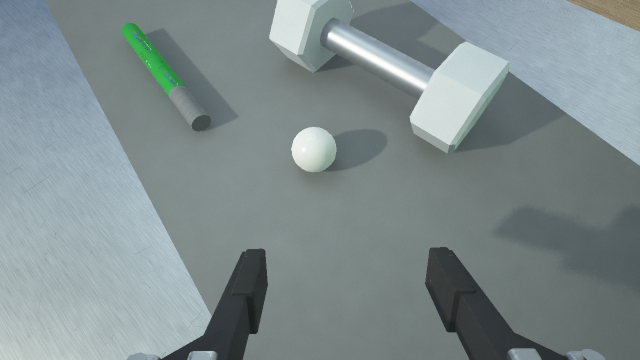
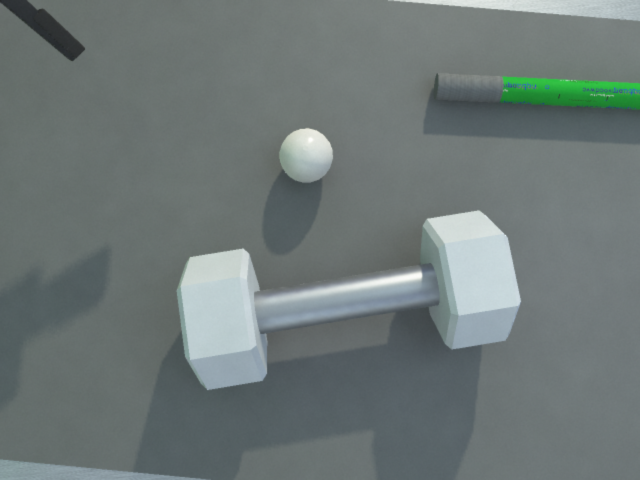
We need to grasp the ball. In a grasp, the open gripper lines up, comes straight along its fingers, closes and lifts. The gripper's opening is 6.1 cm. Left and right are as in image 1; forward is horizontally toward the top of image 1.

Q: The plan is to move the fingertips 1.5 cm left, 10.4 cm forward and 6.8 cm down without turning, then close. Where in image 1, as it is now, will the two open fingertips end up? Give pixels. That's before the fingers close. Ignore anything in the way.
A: (270, 145) and (357, 144)

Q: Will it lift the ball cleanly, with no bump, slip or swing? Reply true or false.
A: true

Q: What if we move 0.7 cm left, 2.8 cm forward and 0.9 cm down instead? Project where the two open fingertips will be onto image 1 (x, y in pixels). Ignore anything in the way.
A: (258, 209) and (395, 208)

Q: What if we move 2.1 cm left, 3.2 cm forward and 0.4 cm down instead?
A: (225, 196) and (364, 195)

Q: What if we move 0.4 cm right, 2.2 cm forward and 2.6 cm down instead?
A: (286, 235) and (413, 234)

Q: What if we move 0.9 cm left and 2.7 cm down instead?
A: (254, 283) and (389, 281)
